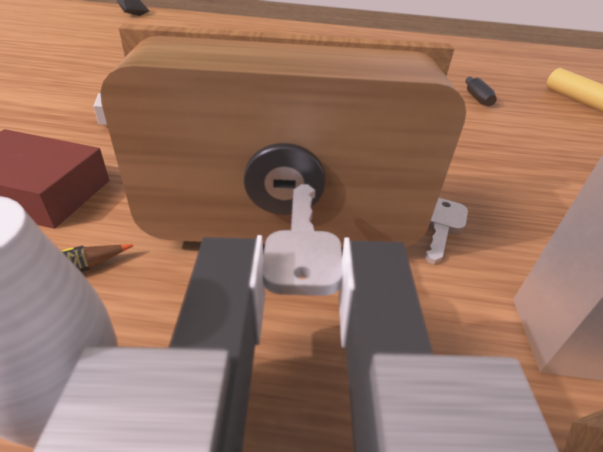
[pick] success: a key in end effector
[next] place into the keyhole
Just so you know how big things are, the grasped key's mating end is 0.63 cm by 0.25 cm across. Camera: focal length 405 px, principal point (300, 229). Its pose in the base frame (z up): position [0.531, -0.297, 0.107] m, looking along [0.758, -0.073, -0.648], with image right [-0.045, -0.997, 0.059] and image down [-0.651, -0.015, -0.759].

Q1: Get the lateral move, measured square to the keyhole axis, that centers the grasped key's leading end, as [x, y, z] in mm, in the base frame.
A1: [0.2, 6.1, -1.4]

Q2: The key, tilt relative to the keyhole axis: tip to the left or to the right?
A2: right

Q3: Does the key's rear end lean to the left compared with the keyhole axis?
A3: yes

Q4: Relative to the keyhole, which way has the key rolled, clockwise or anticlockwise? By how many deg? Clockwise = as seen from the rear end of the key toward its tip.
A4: anticlockwise, 3 degrees
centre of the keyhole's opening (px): (284, 183)

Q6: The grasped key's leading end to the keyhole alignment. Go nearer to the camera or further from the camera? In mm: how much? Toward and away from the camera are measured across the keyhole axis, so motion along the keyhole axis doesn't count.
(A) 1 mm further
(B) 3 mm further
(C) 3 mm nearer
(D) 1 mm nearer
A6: A

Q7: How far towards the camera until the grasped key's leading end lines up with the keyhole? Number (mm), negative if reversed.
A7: -1
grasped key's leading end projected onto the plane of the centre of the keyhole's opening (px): (304, 180)

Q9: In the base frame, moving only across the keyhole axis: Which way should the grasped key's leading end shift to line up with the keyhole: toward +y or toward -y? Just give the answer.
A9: +y
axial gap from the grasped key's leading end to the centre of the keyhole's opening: 4 mm

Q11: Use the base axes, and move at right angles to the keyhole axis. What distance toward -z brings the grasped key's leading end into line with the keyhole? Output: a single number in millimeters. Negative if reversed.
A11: 1
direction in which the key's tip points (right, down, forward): [0.02, -0.64, 0.77]
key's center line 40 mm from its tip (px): (302, 287)

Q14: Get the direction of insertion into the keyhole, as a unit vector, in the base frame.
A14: [1.00, -0.04, 0.00]

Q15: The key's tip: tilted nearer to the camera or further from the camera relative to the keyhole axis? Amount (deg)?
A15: further, 1 degree

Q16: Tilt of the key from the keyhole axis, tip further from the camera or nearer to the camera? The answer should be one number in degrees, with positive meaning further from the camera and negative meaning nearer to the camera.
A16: 1
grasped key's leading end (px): (304, 187)

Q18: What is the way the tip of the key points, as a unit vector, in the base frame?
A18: [1.00, -0.07, -0.01]
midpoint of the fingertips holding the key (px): (302, 267)
